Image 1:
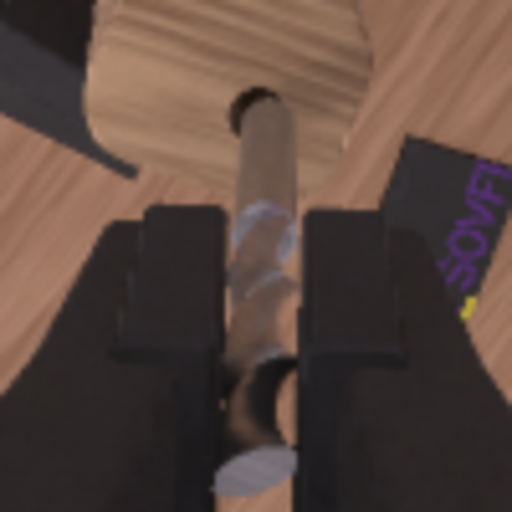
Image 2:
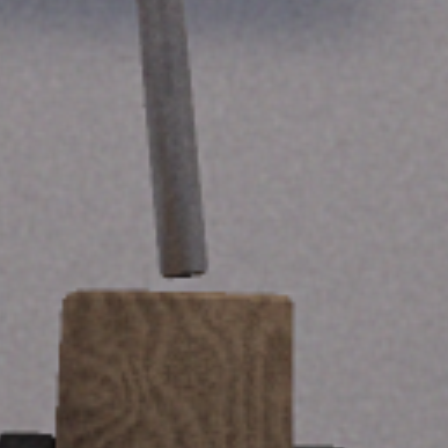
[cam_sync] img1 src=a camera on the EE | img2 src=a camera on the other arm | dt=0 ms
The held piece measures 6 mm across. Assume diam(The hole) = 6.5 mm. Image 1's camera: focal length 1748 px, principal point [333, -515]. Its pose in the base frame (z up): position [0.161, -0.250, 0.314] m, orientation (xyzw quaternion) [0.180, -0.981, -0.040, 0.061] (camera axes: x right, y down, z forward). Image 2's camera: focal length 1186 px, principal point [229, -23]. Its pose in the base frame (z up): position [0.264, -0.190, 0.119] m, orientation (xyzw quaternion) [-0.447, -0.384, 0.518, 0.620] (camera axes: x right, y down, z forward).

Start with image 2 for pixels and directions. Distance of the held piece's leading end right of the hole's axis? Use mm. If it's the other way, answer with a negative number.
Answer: -0.6
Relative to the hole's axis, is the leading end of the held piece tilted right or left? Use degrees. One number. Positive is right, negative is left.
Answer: 7
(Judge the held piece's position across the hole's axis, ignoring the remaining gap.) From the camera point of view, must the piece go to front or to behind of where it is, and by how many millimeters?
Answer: To front, 1.0 mm
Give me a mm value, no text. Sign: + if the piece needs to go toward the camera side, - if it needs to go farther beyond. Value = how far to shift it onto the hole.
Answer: 1.0
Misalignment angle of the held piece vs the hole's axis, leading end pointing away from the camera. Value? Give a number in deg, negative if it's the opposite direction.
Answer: 8
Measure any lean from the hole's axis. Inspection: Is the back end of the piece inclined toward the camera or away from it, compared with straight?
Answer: The back end is inclined 8° toward the camera.
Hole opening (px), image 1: [257, 115]
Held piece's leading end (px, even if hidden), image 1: [268, 124]
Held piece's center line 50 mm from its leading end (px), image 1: [262, 301]
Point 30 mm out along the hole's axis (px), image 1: [270, 257]
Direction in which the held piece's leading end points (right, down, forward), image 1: [-0.03, 0.07, 1.00]
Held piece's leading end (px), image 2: [184, 275]
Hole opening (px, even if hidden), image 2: [188, 296]
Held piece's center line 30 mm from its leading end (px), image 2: [162, 32]
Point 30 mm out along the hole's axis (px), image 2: [194, 53]
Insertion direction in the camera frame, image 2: [-0.02, 0.96, -0.29]
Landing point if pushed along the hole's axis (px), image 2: [183, 296]
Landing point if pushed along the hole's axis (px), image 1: [267, 114]
